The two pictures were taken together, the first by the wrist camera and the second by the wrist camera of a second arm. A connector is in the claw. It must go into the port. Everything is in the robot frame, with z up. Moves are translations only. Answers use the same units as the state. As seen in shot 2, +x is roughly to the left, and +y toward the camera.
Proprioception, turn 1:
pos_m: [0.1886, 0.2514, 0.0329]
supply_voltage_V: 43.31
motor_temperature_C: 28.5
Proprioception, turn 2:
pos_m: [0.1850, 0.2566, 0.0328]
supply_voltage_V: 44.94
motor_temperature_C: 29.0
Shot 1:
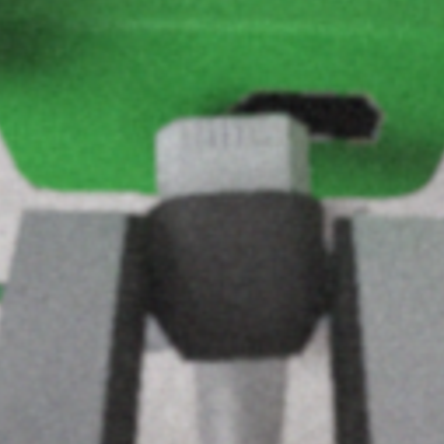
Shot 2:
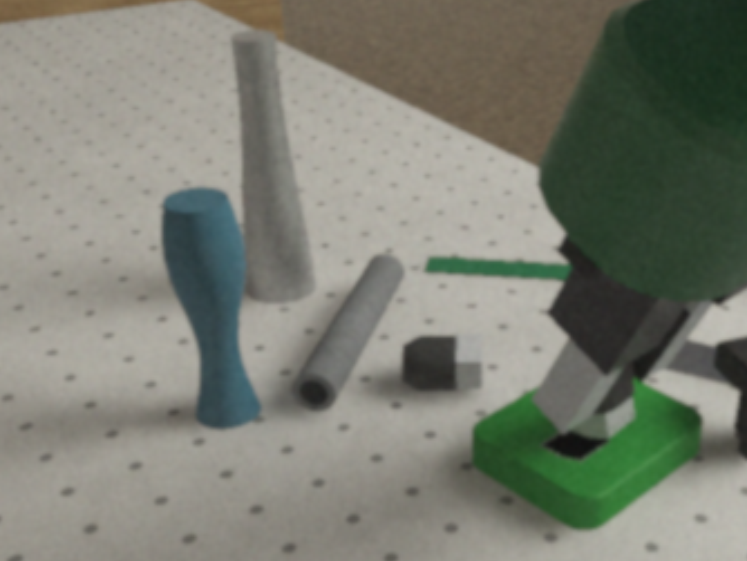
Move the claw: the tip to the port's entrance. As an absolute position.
[0.1936, 0.2622, 0.0288]
